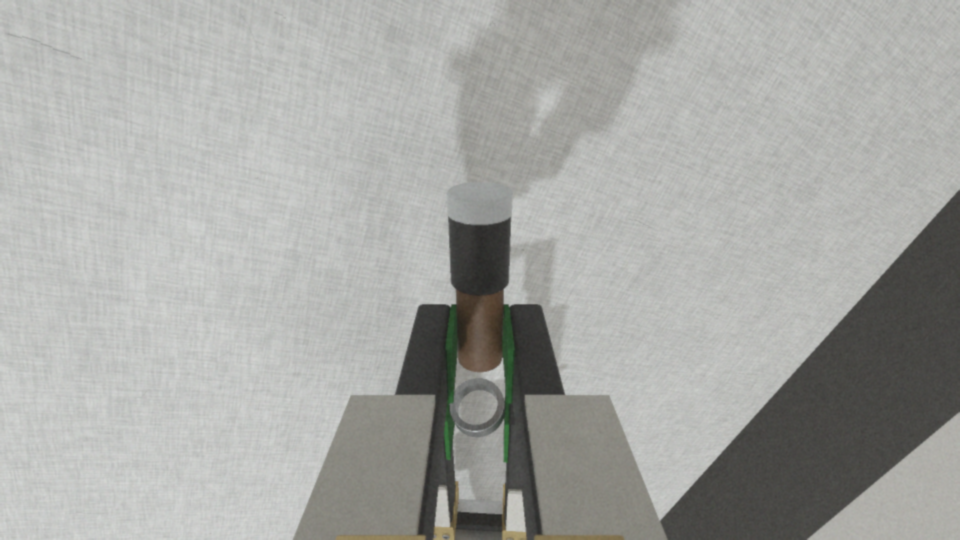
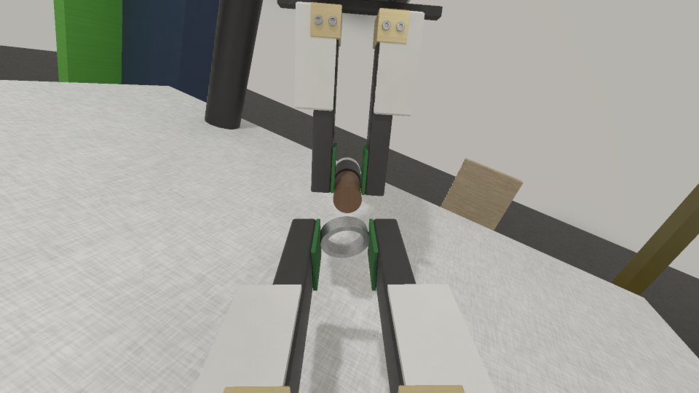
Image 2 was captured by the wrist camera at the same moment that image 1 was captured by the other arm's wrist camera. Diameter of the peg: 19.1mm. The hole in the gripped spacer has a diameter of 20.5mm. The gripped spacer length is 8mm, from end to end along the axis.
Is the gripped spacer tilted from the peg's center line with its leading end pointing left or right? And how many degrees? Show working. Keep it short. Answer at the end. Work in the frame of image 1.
Leading end at (476,403)
10 mm back along its center line: (479,411)
If it were straight, that would be at (476,418)
The difference has a component of 2.8 px right
At about 2.01 px/mm, that's 2.8 / 2.01 = 1.4 mm
Its tail end leans asin(1.4 / 10) = 8° that way, so its leading end points left
Answer: 8° left
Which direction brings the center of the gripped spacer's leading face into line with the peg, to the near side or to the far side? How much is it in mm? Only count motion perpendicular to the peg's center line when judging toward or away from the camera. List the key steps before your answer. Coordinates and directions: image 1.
Image 1: leading end at (476,403), peg at (480,357)
Image 2: leading end at (343,232), peg at (347,199)
Let g be the gap along the axis, d the offset away from image 1's camera, and s the offset to the right in image 1
s ≈ -1.8 mm
In image 1 it looks 21.8 mm out along the axis: 0.77 g - 0.63 d = 21.8
In image 2 it looks 18.3 mm out along the axis: 0.36 g + 0.93 d + 0.09 s = 18.3
Solving: g = 33.8 mm, d = 6.8 mm
Answer: 6.8 mm to the near side
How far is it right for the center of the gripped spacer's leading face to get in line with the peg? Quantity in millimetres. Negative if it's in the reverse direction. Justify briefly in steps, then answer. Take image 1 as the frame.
Leading end at (476,403), peg at (480,357)
Gap along the axis ≈ 33.7 mm
Pushed straight on, it lands at (475,347)
Its miss has a component of 4.1 px left
Scale that way ≈ 2.28 px/mm
Offset = 4.1 / 2.28 = 1.8 mm
Answer: 1.8
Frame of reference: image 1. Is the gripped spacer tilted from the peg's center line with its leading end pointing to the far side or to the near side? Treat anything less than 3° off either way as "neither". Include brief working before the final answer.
Leading end at (476,403)
10 mm back along its center line: (479,411)
If it were straight, that would be at (476,418)
The difference has a component of 5.7 px to the far side
At about 1.55 px/mm, that's 5.7 / 1.55 = 3.7 mm
Its tail end leans asin(3.7 / 10) = 22° that way, so its leading end points to the near side
Answer: near side
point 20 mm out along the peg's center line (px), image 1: (480,392)
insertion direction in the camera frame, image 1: [0.00, -0.89, -0.46]
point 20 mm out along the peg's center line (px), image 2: (347,211)
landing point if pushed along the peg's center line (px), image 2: (344,209)
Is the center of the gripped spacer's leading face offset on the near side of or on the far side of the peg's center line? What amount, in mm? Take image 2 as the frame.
6.6 mm to the far side
